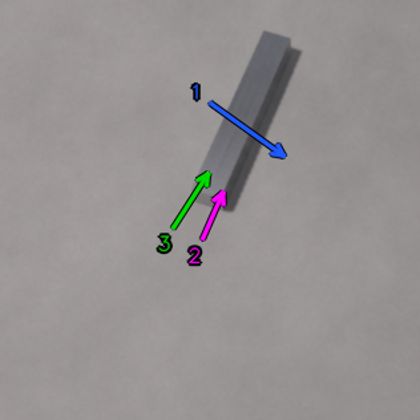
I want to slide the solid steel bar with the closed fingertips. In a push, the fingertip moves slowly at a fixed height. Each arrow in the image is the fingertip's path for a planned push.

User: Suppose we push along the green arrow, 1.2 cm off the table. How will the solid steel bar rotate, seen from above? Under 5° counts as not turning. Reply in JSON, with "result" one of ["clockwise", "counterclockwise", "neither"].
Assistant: {"result": "neither"}

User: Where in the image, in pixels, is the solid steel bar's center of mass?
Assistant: (244, 117)

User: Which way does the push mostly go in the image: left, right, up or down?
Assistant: up
